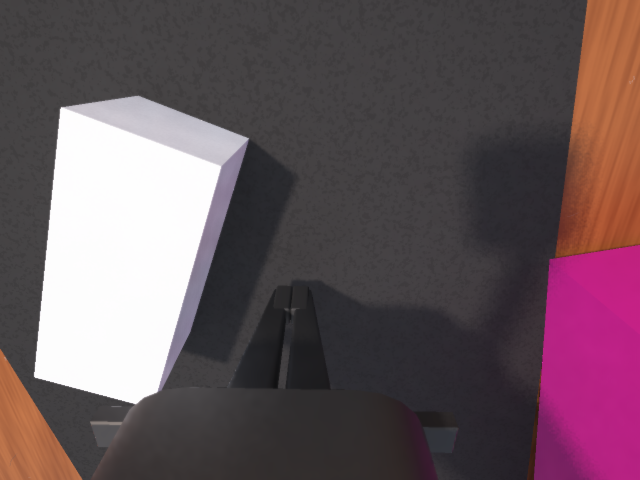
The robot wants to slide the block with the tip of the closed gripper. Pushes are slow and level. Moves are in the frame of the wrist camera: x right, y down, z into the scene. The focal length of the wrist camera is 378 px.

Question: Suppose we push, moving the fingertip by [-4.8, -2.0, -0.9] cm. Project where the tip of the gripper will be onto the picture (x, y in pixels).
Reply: [176, 247]

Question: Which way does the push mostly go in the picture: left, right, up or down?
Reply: left

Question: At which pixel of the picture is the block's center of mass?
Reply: [145, 253]

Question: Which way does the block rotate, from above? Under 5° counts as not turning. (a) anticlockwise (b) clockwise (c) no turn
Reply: c
